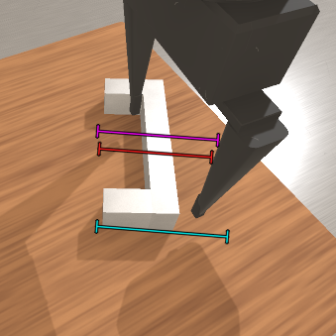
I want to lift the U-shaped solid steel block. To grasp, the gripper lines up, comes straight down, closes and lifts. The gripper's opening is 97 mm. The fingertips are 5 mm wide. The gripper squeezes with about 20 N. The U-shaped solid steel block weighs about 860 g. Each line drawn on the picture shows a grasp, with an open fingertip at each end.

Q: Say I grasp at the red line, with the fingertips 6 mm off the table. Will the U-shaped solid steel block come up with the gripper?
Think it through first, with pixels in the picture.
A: Open fingertips: (99, 148) and (211, 157)
Way in: clear.
The fingers overlap it by 22 mm from their tips.
Width at the pads: 19 mm
Once gripped, the pads press on it head-on.
Weight: about 860 g
Center of mass: (145, 147), 8 mm horizontally from the middle of where it's gripped
The pads can hold that.
Answer: Yes.
